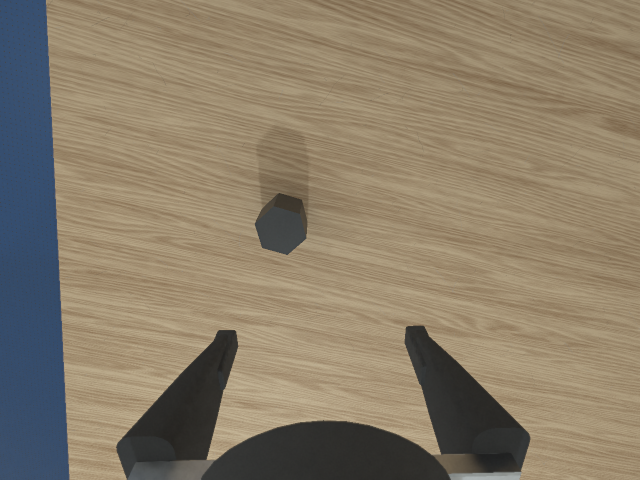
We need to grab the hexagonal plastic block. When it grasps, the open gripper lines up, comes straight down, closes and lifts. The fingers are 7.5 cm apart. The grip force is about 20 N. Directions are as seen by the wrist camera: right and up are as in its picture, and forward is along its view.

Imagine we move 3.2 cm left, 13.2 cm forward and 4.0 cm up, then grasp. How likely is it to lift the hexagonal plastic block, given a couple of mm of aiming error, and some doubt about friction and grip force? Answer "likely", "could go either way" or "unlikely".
could go either way

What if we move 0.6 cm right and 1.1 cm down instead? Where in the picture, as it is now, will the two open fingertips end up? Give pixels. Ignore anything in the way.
(252, 363) and (419, 360)

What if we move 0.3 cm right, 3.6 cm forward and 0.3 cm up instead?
(258, 314) and (394, 311)
